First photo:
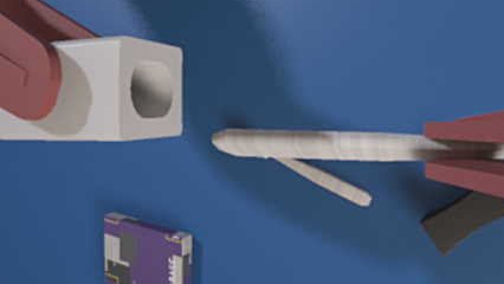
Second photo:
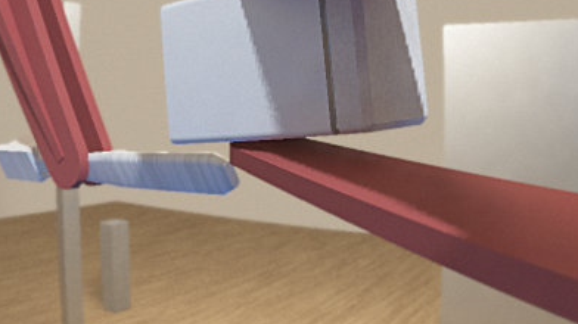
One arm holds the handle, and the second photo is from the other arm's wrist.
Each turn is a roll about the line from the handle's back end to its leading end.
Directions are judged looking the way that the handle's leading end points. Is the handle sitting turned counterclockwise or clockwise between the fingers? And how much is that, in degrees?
Clockwise, 25°
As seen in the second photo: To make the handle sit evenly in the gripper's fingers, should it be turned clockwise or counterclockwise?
Clockwise
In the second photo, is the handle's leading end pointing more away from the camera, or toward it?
Toward
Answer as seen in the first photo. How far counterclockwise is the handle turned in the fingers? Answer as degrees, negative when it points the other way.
-25
